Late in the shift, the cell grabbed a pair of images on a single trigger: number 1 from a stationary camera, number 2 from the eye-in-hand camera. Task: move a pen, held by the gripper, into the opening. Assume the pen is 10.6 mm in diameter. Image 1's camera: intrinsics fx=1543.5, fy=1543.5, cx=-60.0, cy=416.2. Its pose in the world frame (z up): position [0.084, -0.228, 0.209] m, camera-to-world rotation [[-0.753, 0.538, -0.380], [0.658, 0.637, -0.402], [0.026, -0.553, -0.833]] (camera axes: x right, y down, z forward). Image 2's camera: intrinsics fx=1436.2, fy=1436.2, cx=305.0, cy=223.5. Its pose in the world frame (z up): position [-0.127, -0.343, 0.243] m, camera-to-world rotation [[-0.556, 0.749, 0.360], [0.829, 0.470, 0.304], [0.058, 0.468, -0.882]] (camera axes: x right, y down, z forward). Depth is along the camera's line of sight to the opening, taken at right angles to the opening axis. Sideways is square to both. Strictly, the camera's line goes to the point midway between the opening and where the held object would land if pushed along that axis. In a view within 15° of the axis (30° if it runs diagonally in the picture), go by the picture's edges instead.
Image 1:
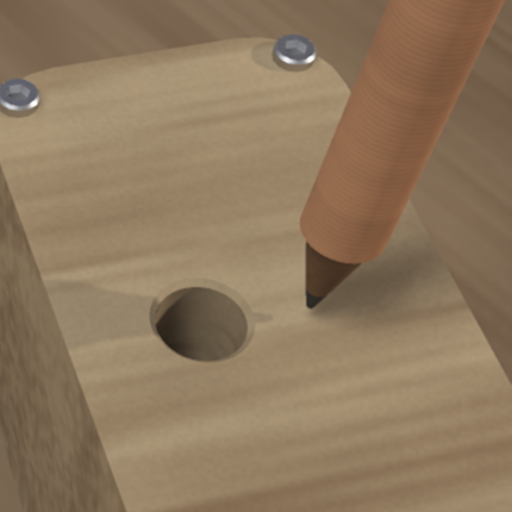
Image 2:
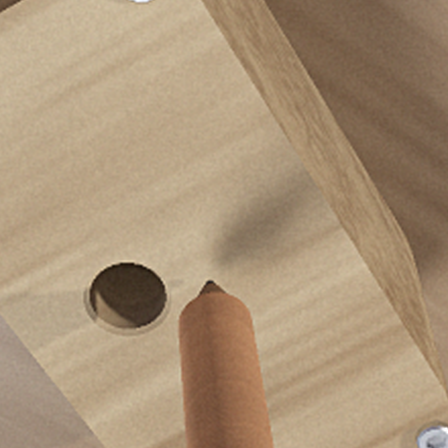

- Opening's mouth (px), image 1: (202, 319)
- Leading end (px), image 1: (310, 305)
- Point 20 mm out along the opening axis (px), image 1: (230, 216)
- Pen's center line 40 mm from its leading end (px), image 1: (418, 60)
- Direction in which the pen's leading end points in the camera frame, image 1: [-0.10, 0.59, 0.80]
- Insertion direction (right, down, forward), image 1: [-0.03, 0.55, 0.83]
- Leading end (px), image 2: (210, 282)
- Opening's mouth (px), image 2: (127, 298)
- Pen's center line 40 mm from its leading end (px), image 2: (227, 422)
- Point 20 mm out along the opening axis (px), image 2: (120, 371)
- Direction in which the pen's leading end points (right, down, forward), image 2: [-0.11, -0.40, 0.91]
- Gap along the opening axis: 2.6 mm
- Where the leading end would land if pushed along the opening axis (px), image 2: (210, 274)
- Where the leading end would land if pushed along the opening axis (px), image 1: (305, 317)
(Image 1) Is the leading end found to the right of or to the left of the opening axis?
Right
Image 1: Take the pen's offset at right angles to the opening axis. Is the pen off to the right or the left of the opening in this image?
The right
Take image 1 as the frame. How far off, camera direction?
5.1 mm too far from the camera.
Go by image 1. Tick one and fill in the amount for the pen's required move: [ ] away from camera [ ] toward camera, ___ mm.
Toward camera, 5.1 mm
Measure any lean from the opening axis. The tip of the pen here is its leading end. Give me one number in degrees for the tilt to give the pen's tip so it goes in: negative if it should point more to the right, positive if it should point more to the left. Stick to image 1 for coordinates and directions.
-2.8°
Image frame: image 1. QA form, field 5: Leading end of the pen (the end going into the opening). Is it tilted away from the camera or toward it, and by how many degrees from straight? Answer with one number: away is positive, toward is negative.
-4.2°
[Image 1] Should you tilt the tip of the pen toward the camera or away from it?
away
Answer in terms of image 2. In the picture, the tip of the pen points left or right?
left
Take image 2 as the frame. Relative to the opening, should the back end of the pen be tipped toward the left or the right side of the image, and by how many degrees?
Toward the left side, 2.9 degrees
